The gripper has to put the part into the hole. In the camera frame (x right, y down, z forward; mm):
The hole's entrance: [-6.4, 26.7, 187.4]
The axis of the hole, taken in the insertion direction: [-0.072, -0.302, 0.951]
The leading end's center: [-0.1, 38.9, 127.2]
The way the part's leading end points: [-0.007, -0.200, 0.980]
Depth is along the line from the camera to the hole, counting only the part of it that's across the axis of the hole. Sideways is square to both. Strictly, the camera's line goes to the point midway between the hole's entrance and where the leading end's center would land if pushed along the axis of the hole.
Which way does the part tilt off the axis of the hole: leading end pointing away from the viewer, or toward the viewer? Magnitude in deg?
Away, 6°
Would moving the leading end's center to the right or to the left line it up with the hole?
Left
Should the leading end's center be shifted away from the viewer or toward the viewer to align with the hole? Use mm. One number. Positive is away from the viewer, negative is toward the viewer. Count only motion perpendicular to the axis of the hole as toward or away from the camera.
+6.4
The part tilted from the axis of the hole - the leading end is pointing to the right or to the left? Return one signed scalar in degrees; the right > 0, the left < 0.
+3
